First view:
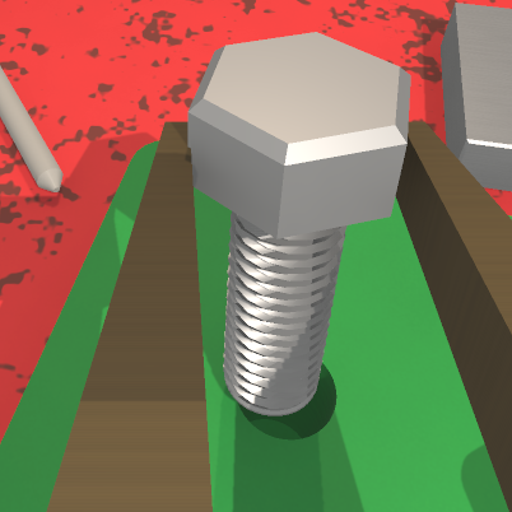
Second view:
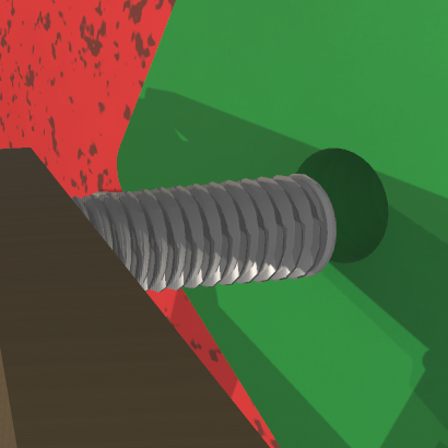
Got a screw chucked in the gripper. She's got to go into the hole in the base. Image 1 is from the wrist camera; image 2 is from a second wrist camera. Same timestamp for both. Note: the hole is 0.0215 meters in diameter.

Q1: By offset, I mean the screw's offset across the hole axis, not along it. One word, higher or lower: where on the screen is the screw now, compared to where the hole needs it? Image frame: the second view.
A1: lower
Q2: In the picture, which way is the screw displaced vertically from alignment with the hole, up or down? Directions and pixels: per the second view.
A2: Down
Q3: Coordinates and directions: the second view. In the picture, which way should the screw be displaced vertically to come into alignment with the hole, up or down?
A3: Up
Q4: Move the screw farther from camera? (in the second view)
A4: No
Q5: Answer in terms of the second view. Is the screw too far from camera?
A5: Yes
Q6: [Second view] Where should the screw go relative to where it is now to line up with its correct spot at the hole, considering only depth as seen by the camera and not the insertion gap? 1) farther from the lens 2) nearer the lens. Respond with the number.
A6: 2
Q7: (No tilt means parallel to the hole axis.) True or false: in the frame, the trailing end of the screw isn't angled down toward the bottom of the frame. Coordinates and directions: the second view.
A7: True
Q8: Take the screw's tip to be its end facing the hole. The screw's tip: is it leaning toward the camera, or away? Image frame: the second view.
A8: toward
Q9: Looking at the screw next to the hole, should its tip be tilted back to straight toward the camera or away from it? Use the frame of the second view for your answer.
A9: Its tip should be tilted back away from the camera.
